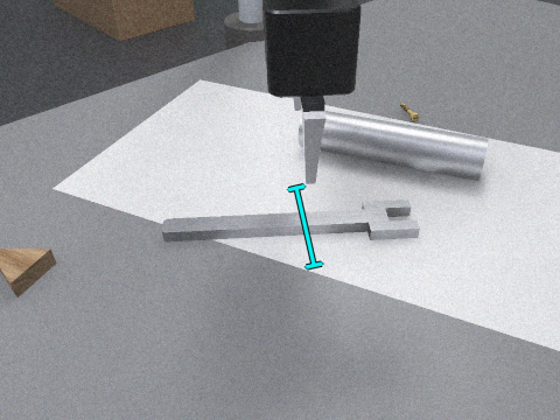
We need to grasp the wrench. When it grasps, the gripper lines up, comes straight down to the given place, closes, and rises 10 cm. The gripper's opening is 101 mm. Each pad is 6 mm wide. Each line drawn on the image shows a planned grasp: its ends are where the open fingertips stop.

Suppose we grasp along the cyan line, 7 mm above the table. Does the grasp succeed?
Yes
